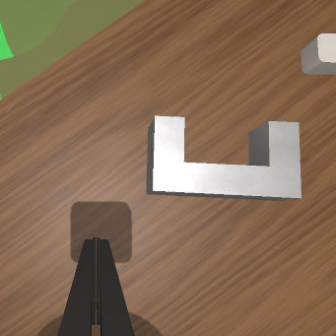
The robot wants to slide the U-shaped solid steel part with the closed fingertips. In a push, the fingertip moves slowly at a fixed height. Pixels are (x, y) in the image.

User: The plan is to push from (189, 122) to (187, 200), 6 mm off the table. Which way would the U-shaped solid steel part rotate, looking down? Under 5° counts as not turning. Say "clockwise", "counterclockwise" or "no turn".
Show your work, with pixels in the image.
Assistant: In the image, it goes mostly down.
The center of mass is at (218, 167). Projected to the push's height, it's at (213, 170).
The push's line passes left of the center of mass.
Pushing down, left of the center of mass, turns it counterclockwise.
Answer: counterclockwise
